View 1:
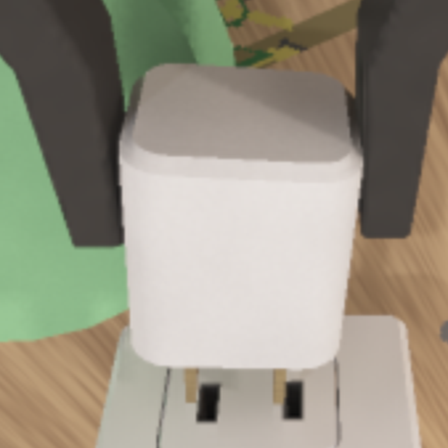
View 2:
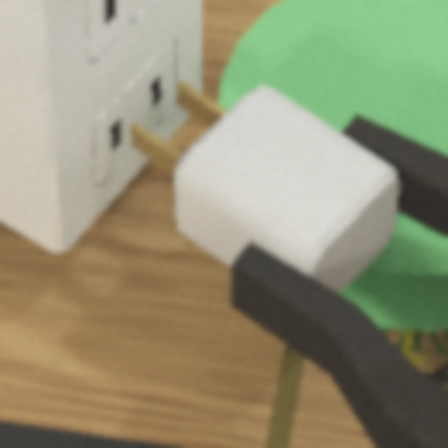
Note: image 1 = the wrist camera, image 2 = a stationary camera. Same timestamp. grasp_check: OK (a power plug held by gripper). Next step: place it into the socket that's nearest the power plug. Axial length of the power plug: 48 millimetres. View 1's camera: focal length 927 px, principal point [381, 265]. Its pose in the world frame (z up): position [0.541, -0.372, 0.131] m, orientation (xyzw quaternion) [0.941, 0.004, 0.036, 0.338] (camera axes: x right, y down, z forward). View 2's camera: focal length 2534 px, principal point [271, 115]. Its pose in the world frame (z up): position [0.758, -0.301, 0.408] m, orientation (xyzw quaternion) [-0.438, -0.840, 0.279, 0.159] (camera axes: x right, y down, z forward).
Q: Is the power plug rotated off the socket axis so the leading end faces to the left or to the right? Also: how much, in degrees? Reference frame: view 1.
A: left, 5.2°

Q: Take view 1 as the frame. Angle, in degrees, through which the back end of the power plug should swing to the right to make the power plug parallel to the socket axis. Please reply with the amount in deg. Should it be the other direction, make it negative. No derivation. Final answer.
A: -5.2

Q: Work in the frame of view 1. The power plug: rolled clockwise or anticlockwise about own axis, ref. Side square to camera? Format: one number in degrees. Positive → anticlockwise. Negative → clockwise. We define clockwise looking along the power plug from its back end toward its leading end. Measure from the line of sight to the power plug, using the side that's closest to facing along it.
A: -0.1

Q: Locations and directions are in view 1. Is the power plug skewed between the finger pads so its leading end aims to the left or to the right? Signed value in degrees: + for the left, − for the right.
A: 5.2
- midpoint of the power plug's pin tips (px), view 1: [235, 389]
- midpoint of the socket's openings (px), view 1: [251, 401]
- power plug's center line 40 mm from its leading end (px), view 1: [243, 164]
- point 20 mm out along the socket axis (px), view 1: [242, 302]
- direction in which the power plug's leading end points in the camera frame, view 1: [-0.12, 0.77, 0.63]
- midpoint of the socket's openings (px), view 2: [136, 113]
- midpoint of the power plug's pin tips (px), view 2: [155, 112]
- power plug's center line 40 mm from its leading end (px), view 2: [322, 226]
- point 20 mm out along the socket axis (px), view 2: [224, 163]
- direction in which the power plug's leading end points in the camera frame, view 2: [-0.77, -0.52, 0.38]
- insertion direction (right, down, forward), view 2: [-0.82, -0.46, 0.33]
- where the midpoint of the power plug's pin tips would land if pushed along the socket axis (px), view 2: [143, 105]
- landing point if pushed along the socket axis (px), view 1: [236, 402]
